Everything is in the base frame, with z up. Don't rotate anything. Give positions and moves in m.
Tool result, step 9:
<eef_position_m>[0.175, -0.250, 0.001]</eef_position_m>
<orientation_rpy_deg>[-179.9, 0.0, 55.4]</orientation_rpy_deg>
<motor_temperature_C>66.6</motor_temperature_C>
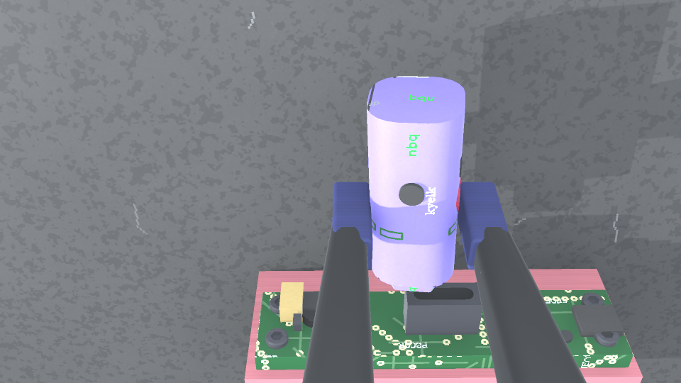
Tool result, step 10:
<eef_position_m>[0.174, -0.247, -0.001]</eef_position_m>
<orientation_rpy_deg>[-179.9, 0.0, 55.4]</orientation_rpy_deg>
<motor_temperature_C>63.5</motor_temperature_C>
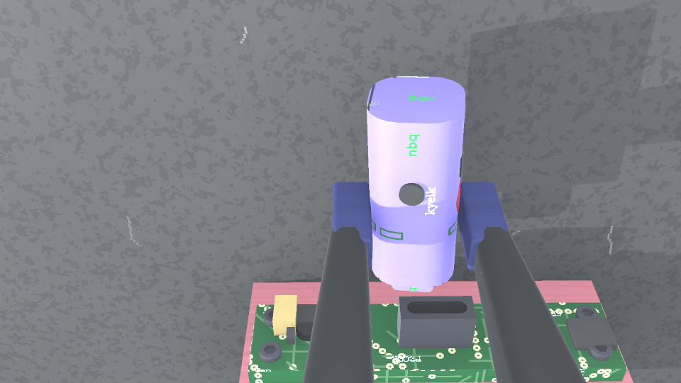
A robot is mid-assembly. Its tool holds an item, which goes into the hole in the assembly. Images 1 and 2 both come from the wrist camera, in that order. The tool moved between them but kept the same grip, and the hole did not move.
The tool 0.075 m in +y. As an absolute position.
[0.174, -0.172, -0.001]
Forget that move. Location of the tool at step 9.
[0.175, -0.250, 0.001]
